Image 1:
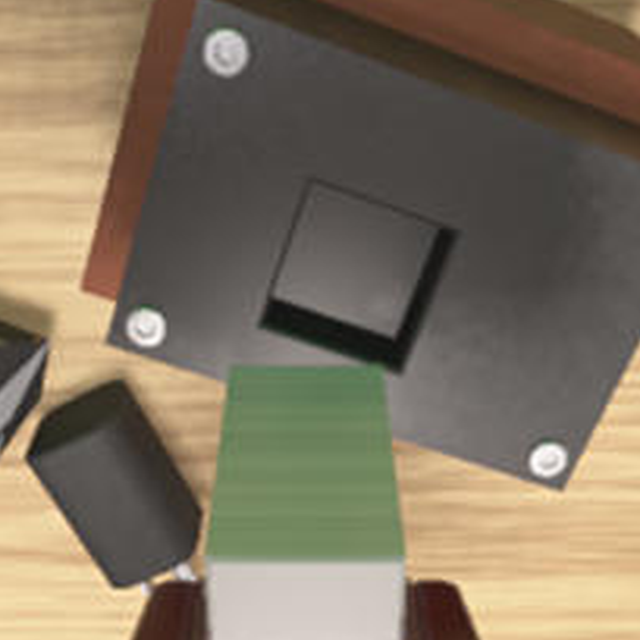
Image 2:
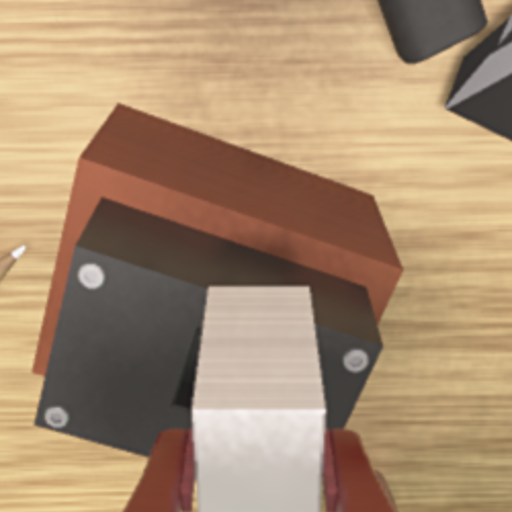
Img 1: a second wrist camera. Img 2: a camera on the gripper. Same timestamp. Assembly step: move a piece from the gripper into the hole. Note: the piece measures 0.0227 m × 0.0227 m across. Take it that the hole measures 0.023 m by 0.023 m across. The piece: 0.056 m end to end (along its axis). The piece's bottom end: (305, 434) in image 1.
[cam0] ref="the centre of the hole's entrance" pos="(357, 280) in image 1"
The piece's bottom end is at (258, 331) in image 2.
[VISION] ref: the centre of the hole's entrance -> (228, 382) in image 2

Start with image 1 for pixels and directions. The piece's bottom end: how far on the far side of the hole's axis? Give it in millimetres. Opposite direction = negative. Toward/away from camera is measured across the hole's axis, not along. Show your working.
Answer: Image 1: tip at (305, 434), hole at (357, 280)
Image 2: tip at (258, 331), hole at (228, 382)
Let g be the gap along the axis, d the offset away from image 1's camera, and s the offset to the right in image 1
s ≈ -8.9 mm
In image 1 it looks 21.7 mm out along the axis: 0.32 g + 0.95 d + 0.07 s = 21.7
In image 2 it looks -12.2 mm out along the axis: 0.48 g - 0.87 d + 0.11 s = -12.2
Solving: g = 11.9 mm, d = 19.5 mm
Answer: 19.5

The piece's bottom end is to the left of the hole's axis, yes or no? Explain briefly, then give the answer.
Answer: Tip at (305, 434), hole at (357, 280)
Gap along the axis ≈ 12.1 mm
Pushed straight in, it lands at (305, 402)
Its miss has a component of 56.6 px left
Scale that way ≈ 6.38 px/mm
Offset = 56.6 / 6.38 = 8.9 mm
Answer: Yes

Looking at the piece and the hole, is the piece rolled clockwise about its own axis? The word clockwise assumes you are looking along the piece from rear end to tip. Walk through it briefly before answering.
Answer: Across its tip, its midline runs from (235, 434) to (375, 434)
Matched to the hole, that would run from (238, 413) to (371, 455)
So it's rolled about 19° counterclockwise
Answer: No
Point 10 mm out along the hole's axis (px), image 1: (359, 303)
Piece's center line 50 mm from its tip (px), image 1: (305, 613)
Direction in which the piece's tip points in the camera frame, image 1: [0.00, -0.56, 0.83]
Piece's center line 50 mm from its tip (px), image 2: (258, 448)
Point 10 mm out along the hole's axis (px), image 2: (227, 401)
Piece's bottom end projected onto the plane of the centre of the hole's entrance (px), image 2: (258, 310)
